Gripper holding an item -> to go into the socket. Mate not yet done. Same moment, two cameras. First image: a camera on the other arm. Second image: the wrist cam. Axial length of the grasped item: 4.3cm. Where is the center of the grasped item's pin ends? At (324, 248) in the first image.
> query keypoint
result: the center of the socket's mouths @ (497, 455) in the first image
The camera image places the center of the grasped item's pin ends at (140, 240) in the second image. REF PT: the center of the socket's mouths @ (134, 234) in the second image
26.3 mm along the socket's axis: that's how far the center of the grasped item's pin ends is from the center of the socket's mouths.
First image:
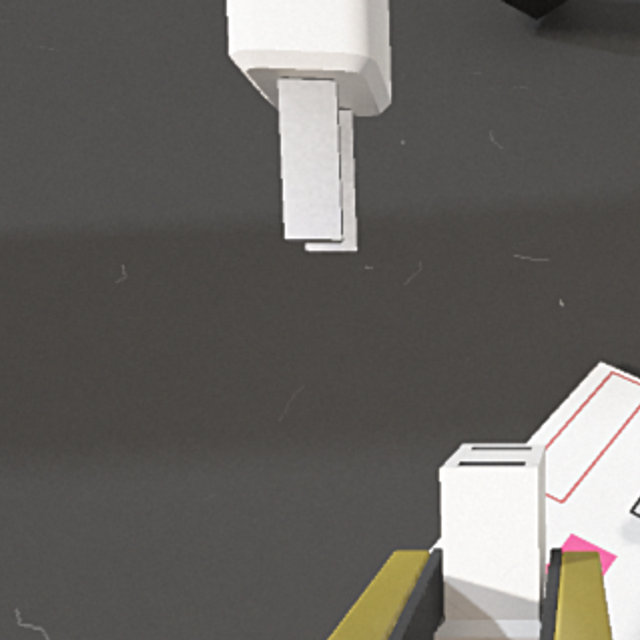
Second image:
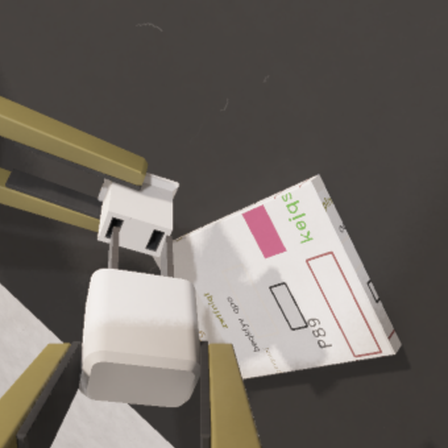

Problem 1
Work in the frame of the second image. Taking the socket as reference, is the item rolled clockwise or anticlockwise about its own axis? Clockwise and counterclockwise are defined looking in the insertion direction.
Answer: Anticlockwise
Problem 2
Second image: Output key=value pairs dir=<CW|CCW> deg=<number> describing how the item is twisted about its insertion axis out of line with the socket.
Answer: dir=CCW deg=7.1
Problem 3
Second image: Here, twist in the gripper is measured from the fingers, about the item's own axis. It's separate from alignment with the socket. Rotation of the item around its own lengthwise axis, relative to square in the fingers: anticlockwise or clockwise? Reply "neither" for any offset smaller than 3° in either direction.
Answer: Clockwise
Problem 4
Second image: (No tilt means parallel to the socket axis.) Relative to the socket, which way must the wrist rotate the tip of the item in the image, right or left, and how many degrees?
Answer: Right, 2.2 degrees
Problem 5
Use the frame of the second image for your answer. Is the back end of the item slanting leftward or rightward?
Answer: It slants rightward.
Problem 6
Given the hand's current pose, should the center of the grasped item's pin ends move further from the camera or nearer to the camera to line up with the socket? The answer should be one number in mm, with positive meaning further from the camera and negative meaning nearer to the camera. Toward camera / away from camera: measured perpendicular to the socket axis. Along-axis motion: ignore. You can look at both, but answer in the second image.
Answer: 20.6
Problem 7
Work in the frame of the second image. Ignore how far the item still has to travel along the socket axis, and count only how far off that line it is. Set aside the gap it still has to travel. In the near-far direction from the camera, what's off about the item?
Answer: It's too near the camera.
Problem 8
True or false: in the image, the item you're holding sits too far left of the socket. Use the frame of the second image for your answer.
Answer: False
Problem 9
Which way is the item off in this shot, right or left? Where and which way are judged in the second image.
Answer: It's off to the right.
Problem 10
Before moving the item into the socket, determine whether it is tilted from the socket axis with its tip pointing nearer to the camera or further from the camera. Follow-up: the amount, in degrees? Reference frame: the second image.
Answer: Nearer, 0.6°
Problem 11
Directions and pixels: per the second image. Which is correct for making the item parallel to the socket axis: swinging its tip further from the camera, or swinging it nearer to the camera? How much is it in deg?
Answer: Further, 0.6°
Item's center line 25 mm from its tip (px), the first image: (315, 33)
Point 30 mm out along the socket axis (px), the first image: (492, 220)
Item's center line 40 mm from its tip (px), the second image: (139, 375)
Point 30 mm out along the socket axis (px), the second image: (129, 308)
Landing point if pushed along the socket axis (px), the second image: (144, 177)
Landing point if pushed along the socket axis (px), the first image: (335, 460)
